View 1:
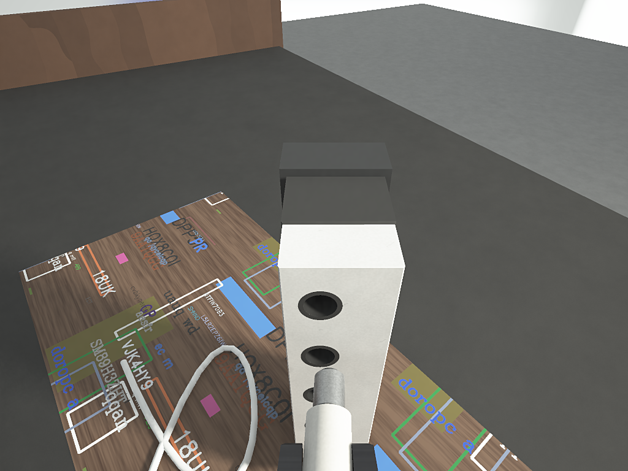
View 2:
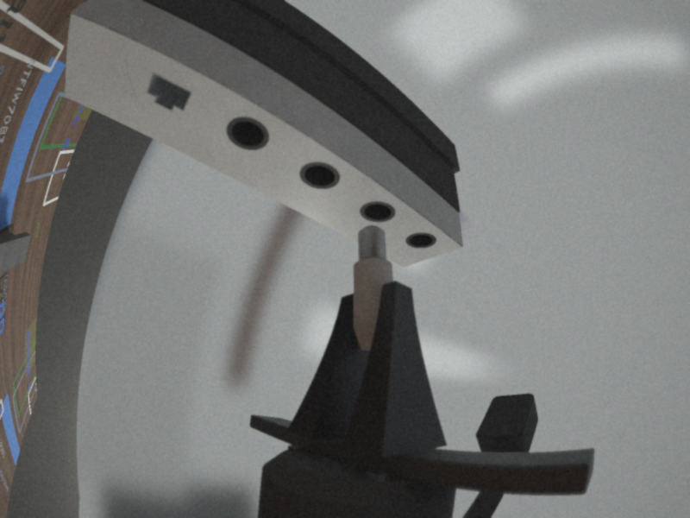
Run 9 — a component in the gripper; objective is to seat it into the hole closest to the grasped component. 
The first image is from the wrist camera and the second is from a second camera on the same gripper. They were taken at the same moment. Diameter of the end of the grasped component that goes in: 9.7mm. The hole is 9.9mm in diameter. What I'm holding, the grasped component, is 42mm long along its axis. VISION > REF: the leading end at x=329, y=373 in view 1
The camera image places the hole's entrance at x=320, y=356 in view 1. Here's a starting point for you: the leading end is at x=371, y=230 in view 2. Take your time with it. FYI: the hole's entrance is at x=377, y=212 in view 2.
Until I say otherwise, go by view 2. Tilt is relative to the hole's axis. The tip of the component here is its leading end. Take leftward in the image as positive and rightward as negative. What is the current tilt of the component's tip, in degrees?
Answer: 5°
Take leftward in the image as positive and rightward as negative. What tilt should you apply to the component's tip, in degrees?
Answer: -5°
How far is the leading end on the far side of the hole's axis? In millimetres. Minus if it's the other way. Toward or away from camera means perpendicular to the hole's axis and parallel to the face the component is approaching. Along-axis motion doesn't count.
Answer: 2.4
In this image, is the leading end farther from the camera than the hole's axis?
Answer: yes
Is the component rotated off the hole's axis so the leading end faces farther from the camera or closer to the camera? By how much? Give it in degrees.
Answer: closer, 1°
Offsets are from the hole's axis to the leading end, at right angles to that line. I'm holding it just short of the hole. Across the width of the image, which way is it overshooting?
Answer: To the left.
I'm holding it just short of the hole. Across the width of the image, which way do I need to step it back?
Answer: To the right.
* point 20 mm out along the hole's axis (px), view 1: x=320, y=417
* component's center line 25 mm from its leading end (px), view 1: x=327, y=456
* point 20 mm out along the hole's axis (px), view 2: x=375, y=261
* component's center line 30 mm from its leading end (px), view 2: x=374, y=312
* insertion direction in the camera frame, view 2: [0.09, -0.89, 0.45]
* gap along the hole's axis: 6.4 mm
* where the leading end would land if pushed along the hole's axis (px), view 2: x=372, y=215
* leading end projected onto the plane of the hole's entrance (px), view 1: x=329, y=356
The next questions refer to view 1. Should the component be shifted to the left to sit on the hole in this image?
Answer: Yes
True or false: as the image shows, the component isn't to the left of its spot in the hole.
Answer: True
